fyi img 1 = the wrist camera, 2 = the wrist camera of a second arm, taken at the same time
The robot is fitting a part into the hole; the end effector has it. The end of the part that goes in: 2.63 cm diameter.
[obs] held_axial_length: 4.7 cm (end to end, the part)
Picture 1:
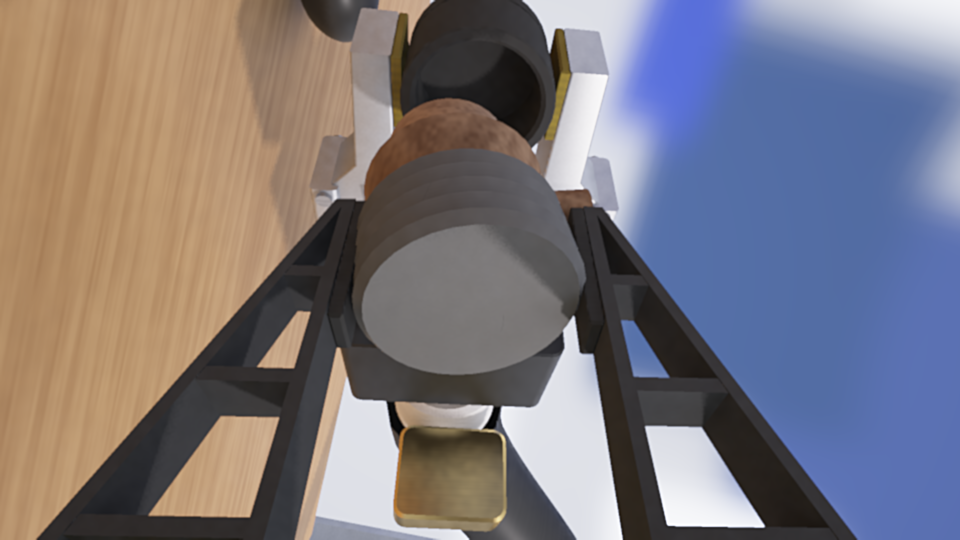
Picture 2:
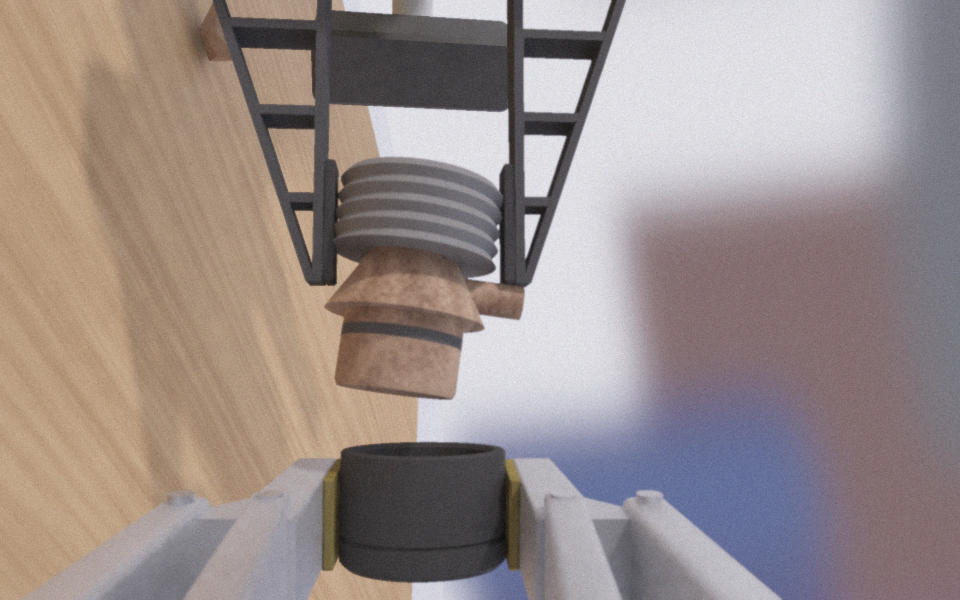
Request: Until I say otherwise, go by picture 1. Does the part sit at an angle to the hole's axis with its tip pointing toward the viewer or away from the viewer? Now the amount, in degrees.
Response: 5° away
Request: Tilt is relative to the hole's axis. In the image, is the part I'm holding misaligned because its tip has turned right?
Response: No
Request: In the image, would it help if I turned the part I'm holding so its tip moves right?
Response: Yes
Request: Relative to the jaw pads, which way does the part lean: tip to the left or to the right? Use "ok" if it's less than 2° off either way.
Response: left
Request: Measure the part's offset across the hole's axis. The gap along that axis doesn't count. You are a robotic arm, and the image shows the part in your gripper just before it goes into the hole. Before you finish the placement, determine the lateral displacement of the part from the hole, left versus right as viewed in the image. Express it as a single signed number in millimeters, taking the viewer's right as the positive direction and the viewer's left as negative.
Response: -6.2 mm
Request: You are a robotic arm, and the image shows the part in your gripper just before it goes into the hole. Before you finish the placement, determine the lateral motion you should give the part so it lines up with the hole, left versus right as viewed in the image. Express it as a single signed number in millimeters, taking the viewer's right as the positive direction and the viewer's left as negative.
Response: +6.2 mm
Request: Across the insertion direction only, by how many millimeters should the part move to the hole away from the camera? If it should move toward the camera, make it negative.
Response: -4.6 mm
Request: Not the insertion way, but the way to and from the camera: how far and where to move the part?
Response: 4.6 mm closer to the camera
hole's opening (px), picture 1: [477, 105]
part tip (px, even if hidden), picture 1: [447, 152]
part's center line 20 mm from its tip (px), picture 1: [456, 206]
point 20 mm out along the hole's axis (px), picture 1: [476, 157]
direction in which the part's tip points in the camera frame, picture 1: [-0.13, -0.69, 0.72]
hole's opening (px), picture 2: [423, 448]
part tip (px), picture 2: [394, 392]
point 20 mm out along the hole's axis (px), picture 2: [423, 357]
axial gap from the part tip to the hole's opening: 0.0124 m
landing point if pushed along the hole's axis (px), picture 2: [394, 451]
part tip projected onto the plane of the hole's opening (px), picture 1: [450, 121]
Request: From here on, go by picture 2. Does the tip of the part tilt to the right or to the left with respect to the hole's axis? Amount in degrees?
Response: 8° left
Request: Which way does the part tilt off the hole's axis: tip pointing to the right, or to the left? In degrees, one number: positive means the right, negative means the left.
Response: -8
